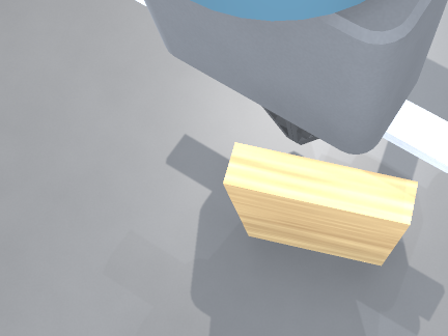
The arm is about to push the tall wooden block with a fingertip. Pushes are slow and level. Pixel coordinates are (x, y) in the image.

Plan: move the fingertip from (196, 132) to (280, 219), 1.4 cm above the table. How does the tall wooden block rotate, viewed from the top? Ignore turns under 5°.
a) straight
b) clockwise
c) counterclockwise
c
